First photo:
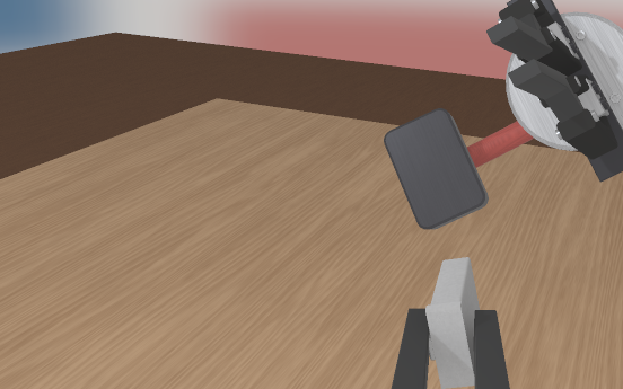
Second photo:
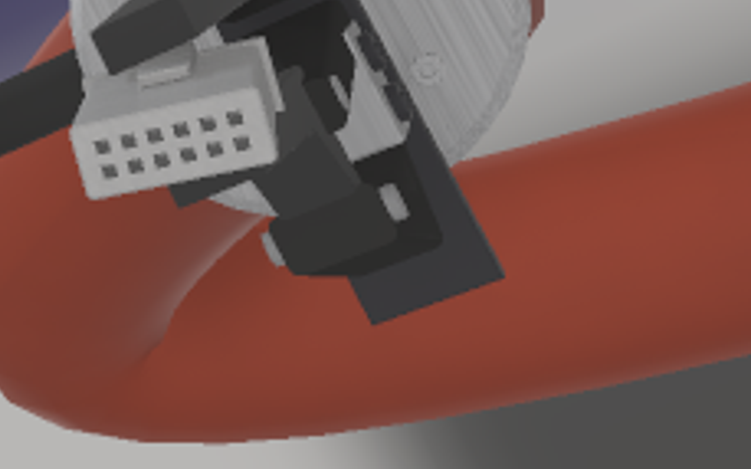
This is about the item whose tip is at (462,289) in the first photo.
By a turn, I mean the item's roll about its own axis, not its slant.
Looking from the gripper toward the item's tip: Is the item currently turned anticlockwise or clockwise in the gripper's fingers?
Anticlockwise
